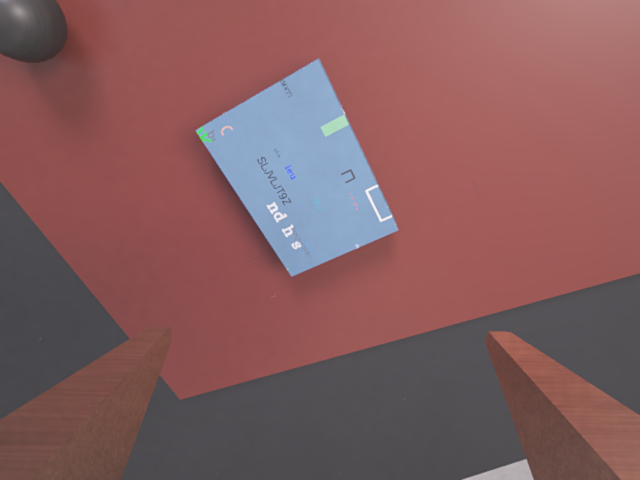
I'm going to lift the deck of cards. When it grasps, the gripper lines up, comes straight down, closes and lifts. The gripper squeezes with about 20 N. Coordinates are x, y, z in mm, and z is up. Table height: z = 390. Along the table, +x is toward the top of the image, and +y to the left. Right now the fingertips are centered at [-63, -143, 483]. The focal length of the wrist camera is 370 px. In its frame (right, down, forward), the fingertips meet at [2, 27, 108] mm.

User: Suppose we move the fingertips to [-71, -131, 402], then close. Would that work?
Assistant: No

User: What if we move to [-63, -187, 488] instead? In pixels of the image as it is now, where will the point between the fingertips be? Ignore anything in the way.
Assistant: [487, 348]

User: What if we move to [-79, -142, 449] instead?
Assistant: [325, 304]
